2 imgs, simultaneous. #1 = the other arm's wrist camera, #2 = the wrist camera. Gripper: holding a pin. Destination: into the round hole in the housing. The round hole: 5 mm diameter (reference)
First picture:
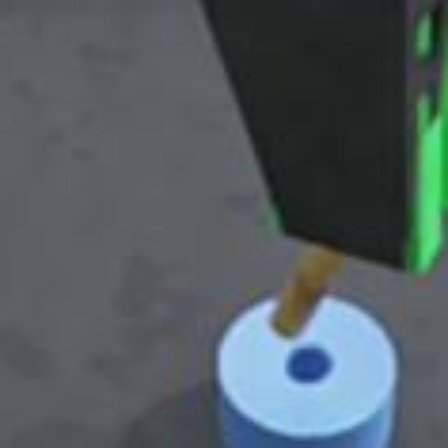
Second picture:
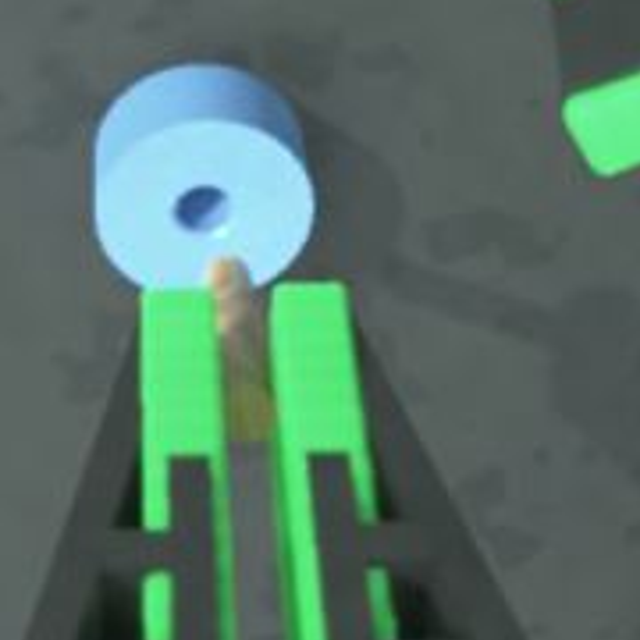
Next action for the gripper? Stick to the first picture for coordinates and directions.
Swing the pin's tail end 17.7° left and 6.7° away from the camera, pivoting on its tip. Shift the pin 2.3 mm right and 0.7 mm away from the camera. Then slide it straight in.
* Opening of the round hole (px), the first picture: [307, 363]
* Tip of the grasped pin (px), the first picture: [286, 323]
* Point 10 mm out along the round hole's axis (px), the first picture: [309, 300]
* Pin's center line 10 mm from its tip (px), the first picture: [318, 271]
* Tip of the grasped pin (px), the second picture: [228, 279]
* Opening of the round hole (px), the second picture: [204, 212]
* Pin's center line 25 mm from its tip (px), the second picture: [244, 391]
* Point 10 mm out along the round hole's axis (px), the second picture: [211, 283]
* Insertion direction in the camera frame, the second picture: [-0.08, -0.46, 0.88]
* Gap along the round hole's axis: 7.1 mm
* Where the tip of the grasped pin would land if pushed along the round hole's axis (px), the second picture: [222, 228]
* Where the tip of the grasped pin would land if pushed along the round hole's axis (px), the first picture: [285, 367]
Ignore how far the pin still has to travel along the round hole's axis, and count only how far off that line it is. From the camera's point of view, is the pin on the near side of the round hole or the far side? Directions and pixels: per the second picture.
The far side.
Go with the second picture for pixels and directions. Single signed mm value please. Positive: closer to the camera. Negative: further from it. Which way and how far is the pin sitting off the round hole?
-1.9
